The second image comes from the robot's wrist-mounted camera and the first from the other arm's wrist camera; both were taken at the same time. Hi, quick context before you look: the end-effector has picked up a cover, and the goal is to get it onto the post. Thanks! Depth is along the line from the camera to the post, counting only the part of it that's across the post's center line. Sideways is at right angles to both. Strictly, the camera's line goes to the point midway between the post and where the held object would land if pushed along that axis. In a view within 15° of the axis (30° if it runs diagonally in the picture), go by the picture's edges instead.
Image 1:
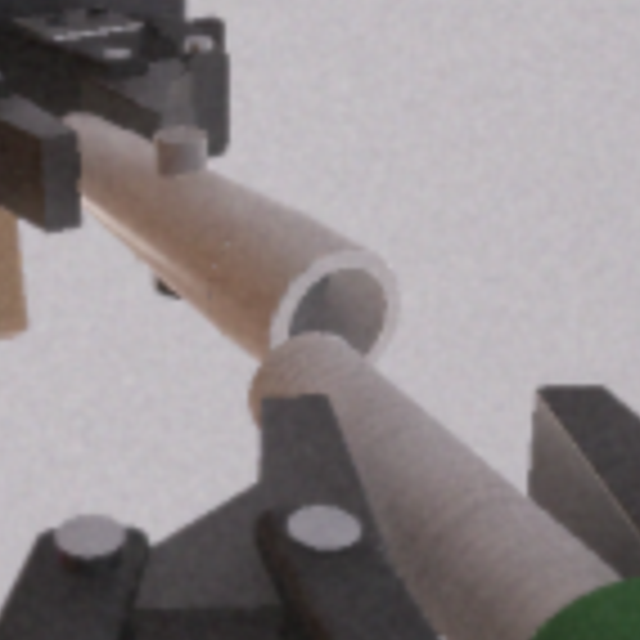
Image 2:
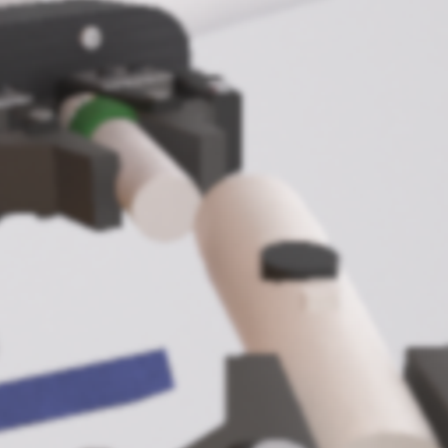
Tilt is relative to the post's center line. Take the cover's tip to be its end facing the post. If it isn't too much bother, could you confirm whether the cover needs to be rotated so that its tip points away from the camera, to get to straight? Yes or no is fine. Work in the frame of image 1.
No
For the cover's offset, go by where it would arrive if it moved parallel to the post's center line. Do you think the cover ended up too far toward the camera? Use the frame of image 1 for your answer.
No
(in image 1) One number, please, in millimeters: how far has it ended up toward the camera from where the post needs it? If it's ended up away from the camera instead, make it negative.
-6.8 mm
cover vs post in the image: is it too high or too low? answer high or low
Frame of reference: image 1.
high
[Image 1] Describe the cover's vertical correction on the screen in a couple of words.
Move it down
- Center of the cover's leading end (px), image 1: (338, 323)
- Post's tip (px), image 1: (305, 388)
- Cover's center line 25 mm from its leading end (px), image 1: (214, 241)
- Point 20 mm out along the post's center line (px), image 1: (221, 306)
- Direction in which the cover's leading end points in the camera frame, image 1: [0.41, 0.29, -0.87]
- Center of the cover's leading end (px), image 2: (248, 225)
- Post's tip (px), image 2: (167, 209)
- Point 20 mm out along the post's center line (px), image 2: (202, 252)
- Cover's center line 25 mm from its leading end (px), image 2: (285, 295)
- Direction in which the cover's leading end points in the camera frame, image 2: [0.04, -0.32, 0.95]
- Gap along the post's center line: 11.7 mm
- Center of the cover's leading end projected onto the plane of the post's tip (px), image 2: (224, 202)
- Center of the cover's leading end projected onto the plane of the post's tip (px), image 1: (396, 372)
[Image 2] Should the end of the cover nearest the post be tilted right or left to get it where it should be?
left
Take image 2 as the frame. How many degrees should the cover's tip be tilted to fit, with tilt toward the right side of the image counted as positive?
-8°
